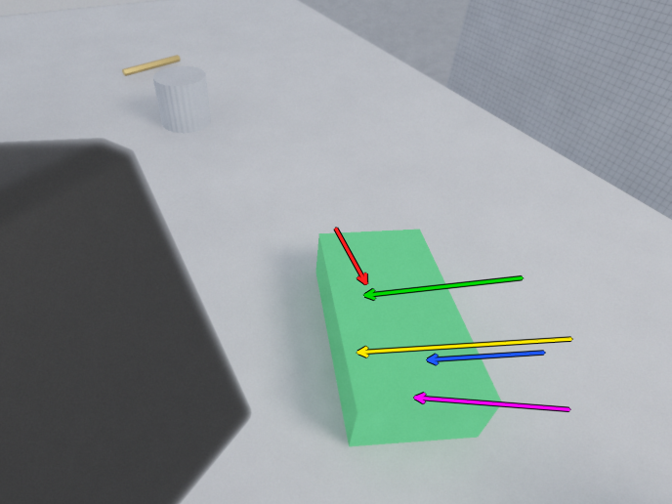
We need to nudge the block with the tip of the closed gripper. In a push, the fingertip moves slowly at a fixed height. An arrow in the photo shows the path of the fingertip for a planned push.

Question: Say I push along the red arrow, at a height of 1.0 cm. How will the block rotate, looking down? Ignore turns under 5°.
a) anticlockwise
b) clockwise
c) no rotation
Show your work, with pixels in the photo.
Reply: The push goes from (336, 229) to (365, 282).
In the photo, it goes mostly down.
The center of mass is at (389, 323).
The push's line passes through the center of mass.
Pushing down, through the center of mass, slides it with almost no turn.
Answer: c
